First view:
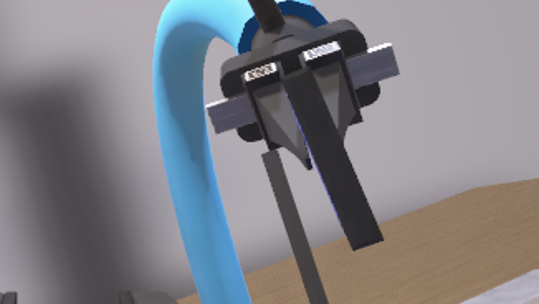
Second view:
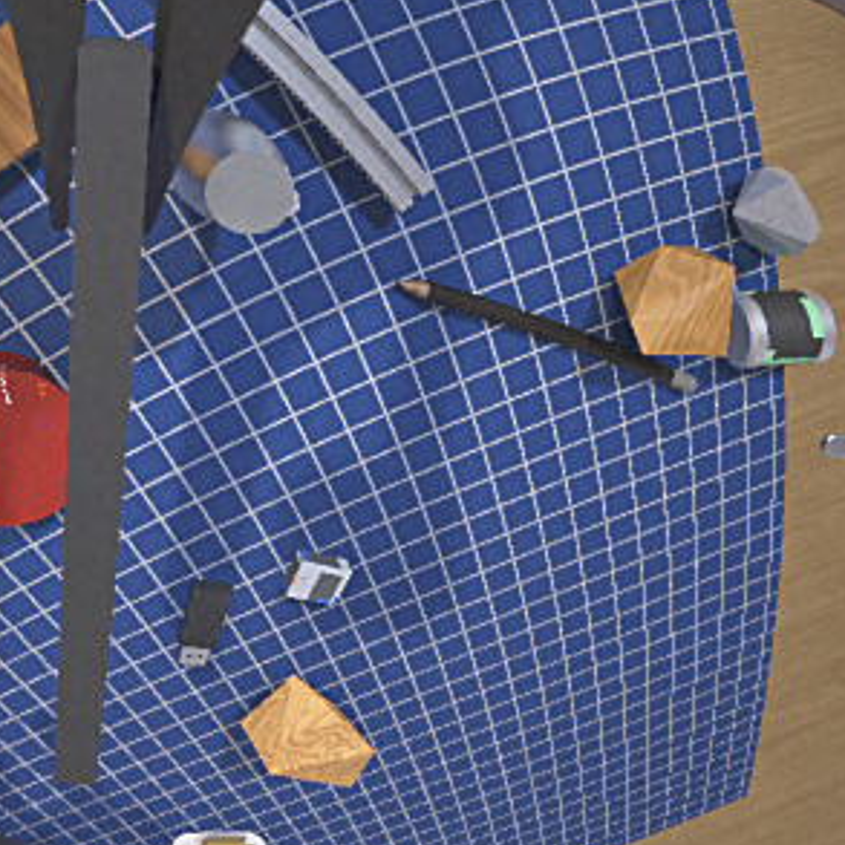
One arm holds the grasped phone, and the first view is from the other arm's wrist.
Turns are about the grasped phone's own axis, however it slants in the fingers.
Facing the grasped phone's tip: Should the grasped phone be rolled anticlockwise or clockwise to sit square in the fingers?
Clockwise
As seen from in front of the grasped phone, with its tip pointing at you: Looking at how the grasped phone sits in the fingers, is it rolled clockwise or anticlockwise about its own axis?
Anticlockwise
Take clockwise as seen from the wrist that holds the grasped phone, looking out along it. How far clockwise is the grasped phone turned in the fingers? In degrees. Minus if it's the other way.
+4
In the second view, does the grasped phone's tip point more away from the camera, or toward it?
Away
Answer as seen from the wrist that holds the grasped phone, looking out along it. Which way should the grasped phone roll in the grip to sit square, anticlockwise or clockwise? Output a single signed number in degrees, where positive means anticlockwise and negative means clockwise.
+4
